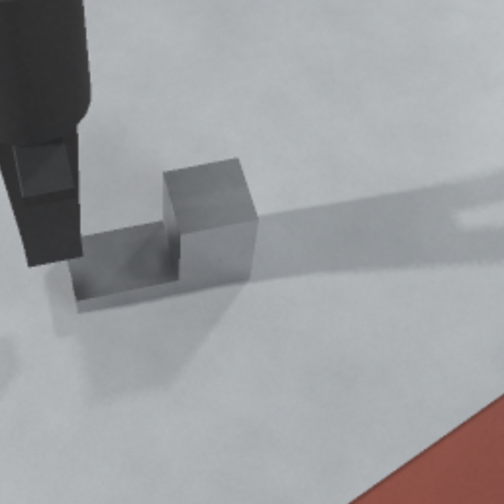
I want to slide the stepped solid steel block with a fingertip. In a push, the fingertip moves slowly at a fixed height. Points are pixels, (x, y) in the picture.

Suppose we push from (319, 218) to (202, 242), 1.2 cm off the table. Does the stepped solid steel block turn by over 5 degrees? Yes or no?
No
